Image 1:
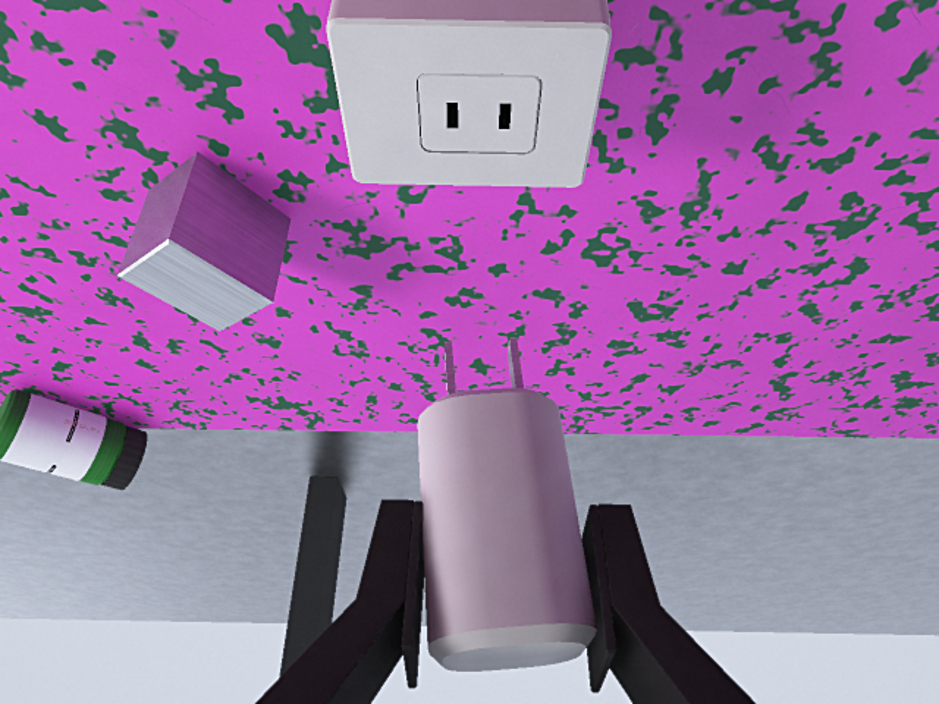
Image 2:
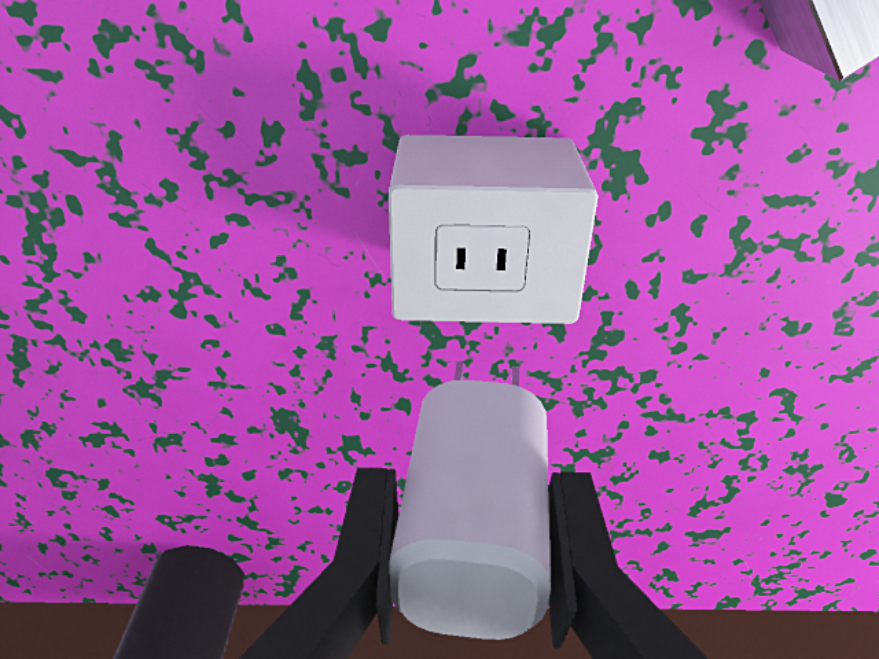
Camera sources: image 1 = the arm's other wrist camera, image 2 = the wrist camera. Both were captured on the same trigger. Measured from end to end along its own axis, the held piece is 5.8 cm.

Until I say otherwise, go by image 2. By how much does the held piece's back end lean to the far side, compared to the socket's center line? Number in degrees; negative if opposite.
0
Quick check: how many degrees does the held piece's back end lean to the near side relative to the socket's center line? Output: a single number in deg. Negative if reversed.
0
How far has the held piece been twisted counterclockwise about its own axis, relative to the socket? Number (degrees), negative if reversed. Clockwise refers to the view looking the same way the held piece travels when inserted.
0
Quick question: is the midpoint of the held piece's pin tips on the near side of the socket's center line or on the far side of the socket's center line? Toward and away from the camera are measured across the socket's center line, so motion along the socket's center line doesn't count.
Near side
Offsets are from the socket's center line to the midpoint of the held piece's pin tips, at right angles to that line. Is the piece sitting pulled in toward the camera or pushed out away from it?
Pulled in toward the camera, 4.7 mm.
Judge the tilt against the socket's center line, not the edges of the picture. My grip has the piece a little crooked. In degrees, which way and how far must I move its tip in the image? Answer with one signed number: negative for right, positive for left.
6°
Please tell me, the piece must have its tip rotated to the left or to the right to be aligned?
To the left.
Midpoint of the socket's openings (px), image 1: [478, 116]
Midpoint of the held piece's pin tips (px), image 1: [480, 347]
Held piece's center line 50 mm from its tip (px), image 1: [507, 606]
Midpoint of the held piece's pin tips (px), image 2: [487, 374]
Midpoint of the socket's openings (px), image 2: [481, 259]
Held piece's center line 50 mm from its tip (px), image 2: [470, 560]
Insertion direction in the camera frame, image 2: [0.02, -0.57, 0.82]
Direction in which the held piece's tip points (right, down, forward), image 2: [0.12, -0.57, 0.81]
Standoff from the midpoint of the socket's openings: 63.7 mm
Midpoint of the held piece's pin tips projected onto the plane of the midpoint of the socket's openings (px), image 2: [478, 246]
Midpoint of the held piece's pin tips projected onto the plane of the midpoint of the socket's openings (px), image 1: [483, 131]
